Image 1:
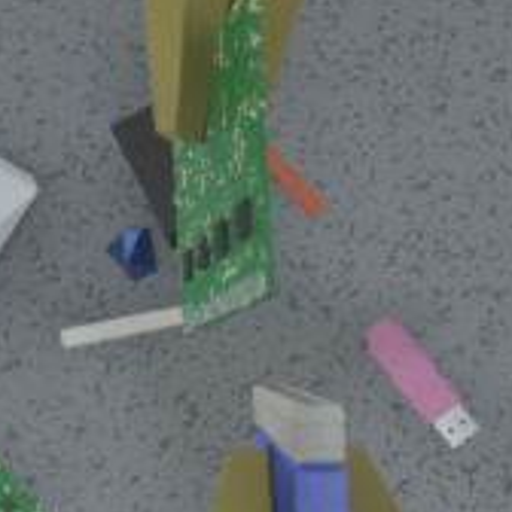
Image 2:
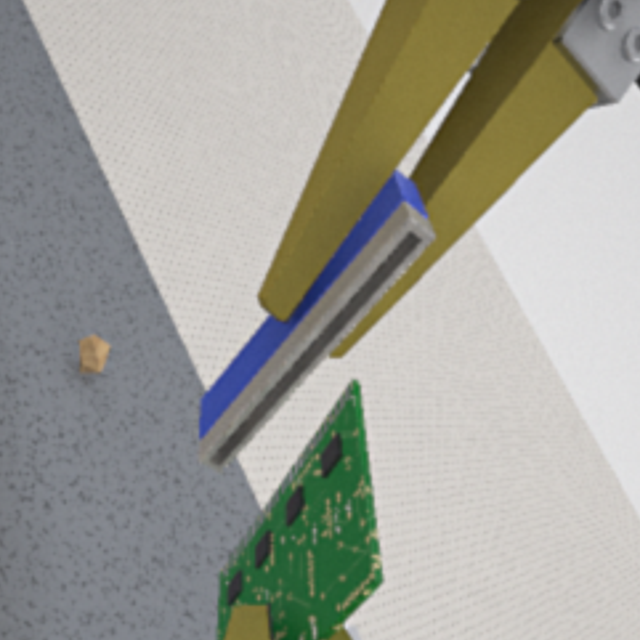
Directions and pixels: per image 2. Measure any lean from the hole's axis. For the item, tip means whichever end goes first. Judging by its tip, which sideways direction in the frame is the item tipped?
Right
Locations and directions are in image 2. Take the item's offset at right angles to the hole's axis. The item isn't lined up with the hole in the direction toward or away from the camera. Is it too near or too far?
Too far
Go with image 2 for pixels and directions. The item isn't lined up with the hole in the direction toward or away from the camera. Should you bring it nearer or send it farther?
Nearer
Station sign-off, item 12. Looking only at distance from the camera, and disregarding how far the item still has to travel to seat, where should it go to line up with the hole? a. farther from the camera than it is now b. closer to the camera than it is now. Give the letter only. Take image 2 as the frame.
b
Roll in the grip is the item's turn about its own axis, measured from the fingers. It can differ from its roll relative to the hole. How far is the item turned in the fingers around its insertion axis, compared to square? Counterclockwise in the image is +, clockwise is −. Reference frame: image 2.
-24°
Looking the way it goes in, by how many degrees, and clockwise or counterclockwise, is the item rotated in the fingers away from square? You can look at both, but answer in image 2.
It's rotated 24° clockwise away from square.
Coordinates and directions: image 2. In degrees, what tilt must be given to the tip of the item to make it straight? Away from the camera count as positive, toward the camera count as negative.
+3°
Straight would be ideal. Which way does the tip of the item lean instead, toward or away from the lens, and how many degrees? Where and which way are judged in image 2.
Toward the lens, 3°
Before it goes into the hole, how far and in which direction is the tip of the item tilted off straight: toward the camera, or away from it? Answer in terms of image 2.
3° toward the camera
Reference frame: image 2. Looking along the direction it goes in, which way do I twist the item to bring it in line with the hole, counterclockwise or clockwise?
Twist it 12° clockwise.
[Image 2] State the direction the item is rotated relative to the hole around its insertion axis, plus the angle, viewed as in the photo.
counterclockwise, 12°
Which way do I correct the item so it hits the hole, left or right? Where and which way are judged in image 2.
right
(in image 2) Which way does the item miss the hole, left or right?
left
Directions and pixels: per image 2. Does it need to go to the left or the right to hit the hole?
right
